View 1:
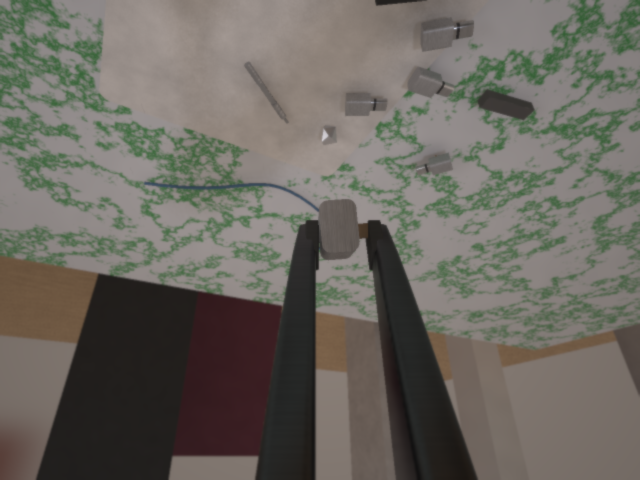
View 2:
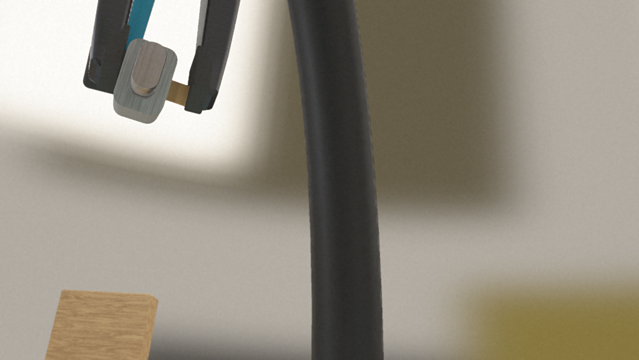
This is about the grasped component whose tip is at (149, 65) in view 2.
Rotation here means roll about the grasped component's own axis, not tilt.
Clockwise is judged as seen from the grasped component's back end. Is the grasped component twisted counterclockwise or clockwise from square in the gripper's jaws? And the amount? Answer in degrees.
5° counterclockwise
